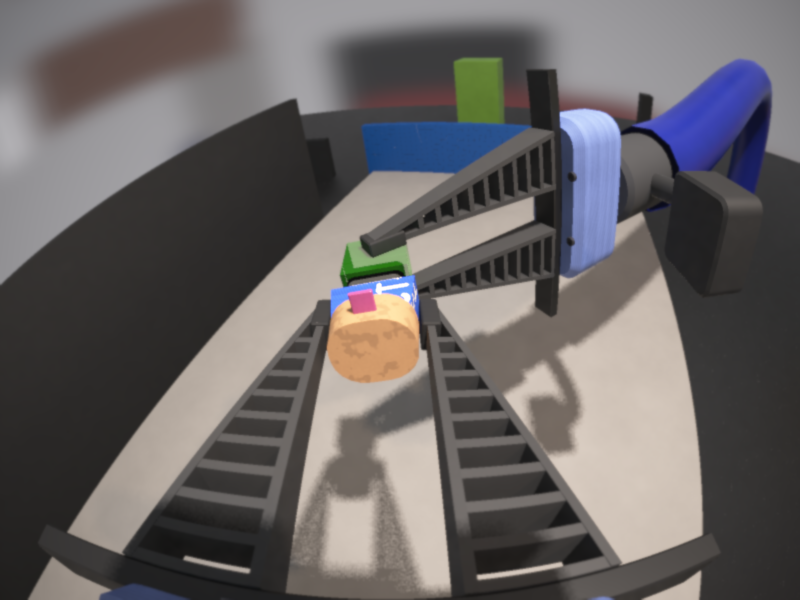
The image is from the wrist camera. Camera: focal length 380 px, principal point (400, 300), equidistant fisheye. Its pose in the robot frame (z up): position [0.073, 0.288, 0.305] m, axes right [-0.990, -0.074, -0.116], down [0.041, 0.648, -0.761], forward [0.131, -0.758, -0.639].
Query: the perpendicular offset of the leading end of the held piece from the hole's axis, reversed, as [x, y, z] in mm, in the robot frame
[-0.4, 0.0, 0.1]

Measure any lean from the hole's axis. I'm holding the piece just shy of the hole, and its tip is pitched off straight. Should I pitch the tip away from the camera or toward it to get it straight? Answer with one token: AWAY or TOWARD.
TOWARD

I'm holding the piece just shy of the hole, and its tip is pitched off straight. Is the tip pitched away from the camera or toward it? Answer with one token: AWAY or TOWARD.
AWAY

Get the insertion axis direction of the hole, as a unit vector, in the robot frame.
[0.10, -0.99, -0.10]

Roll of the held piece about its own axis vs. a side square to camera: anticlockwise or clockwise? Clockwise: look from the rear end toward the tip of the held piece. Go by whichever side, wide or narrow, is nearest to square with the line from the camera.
anticlockwise

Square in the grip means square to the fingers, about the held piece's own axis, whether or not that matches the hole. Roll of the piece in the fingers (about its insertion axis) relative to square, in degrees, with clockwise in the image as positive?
-10.6°

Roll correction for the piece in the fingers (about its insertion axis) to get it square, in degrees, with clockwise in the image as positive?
10.6°

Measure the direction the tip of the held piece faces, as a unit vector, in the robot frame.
[0.11, -0.98, -0.17]

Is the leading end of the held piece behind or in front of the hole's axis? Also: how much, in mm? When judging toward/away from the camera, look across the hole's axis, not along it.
behind, 0.2 mm

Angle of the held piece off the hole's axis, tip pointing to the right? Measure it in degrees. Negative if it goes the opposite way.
0.3

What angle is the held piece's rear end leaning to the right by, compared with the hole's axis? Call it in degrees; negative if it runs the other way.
-0.3

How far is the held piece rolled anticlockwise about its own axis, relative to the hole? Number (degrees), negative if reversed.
0.0
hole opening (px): (378, 290)
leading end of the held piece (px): (377, 291)
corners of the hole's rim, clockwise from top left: (345, 278), (403, 268), (410, 301), (354, 310)
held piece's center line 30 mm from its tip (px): (373, 341)
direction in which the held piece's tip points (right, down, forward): [-0.02, -0.50, 0.86]
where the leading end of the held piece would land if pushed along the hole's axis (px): (377, 290)
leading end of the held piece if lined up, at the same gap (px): (378, 291)
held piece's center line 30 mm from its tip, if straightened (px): (374, 346)
